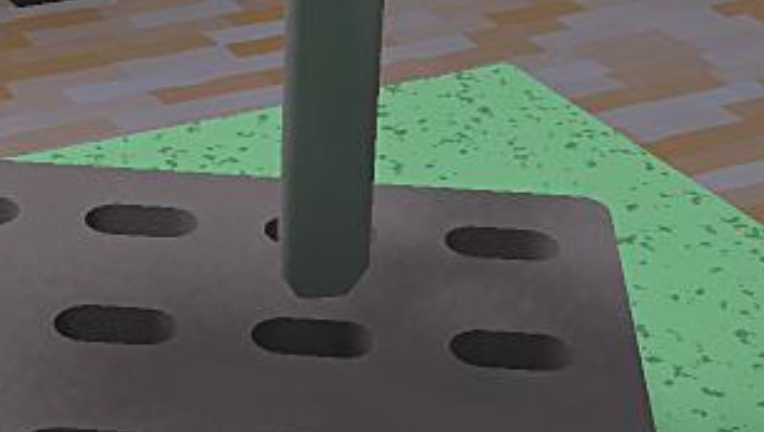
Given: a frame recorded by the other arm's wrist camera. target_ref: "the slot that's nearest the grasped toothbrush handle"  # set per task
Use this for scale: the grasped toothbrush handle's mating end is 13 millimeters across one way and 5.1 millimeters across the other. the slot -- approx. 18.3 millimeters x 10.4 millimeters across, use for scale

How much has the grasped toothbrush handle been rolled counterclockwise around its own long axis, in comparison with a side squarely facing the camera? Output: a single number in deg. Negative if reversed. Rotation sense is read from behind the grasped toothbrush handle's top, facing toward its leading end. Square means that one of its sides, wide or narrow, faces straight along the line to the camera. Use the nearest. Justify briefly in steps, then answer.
Across its leading end, its midline runs from (295, 294) to (348, 289)
Square to the camera, that would run from (294, 291) to (349, 293)
So it's rolled about 15° counterclockwise
Final answer: +15

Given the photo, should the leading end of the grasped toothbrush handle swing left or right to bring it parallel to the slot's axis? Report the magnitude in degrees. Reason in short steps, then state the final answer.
Leading end at (322, 292)
30 mm back along its center line: (330, 94)
If it were straight, that would be at (334, 96)
The difference has a component of 4.1 px left
At about 7.55 px/mm, that's 4.1 / 7.55 = 0.5 mm
Its top leans asin(0.5 / 30) = 1° that way, so its leading end points right
Final answer: 1 degree left

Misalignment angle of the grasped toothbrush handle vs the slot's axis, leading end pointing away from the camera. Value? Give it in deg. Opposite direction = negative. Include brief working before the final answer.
Leading end at (322, 292)
30 mm back along its center line: (330, 94)
If it were straight, that would be at (334, 96)
The difference has a component of 1.6 px away from the camera
At about 3.1 px/mm, that's 1.6 / 3.1 = 0.5 mm
Its top leans asin(0.5 / 30) = 1° that way, so its leading end points toward the camera
Final answer: -1

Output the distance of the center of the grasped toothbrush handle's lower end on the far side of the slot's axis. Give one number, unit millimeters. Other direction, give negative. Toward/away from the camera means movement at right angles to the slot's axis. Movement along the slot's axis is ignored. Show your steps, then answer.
Leading end at (322, 292), slot at (313, 337)
Gap along the axis ≈ 10.6 mm
Pushed straight in, it lands at (318, 356)
Its miss has a component of 18.5 px toward the camera
Scale that way ≈ 3.62 px/mm
Offset = 18.5 / 3.62 = 5.1 mm
Final answer: -5.1

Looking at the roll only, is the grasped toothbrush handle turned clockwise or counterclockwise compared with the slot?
Counterclockwise

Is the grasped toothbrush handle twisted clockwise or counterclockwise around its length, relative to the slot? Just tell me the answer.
Counterclockwise

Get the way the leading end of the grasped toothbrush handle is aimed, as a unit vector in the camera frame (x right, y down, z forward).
[-0.02, 0.86, 0.51]

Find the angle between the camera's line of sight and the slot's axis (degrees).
59

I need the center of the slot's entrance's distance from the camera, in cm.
27.6 cm

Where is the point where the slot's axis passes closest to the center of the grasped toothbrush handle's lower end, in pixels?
(317, 274)
